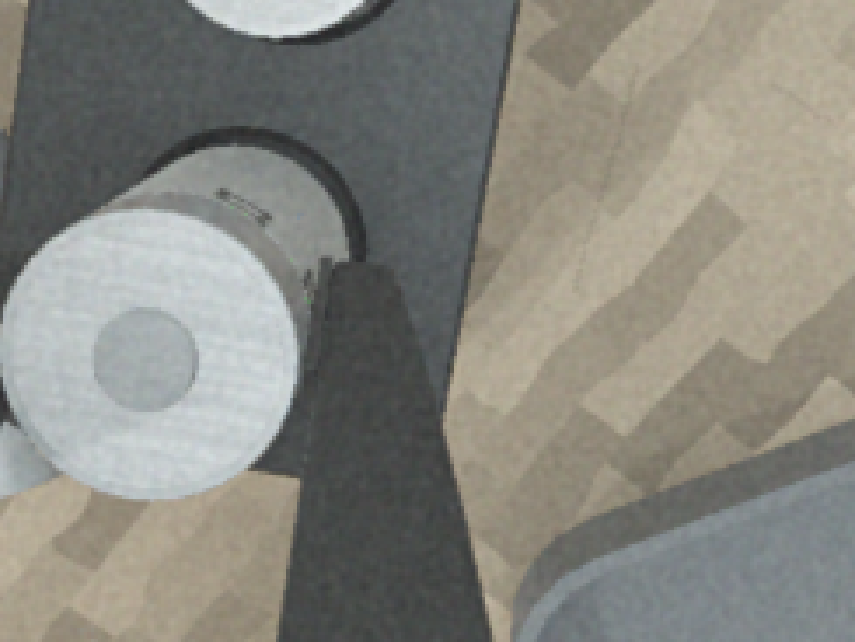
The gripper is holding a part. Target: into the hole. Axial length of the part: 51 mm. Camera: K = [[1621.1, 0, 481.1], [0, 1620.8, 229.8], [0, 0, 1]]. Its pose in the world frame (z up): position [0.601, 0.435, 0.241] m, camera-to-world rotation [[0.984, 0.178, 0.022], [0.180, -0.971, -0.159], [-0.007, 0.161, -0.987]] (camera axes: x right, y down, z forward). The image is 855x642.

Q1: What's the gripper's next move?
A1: It's lined up and straight, so slide it straight in.
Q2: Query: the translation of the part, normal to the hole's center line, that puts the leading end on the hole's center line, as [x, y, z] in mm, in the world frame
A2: [0.0, 0.0, 0.0]
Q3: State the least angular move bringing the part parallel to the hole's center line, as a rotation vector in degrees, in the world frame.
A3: [0, 0, 0]
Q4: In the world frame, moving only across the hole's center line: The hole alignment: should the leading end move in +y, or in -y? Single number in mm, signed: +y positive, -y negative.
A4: 0.0
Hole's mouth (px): [243, 249]
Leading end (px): [237, 255]
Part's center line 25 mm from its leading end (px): [199, 299]
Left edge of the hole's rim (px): [131, 249]
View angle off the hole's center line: 13°
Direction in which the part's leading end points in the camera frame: [0.01, -0.16, 0.99]
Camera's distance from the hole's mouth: 19.6 cm
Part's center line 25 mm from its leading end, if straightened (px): [199, 299]
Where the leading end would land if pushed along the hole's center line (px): [243, 249]
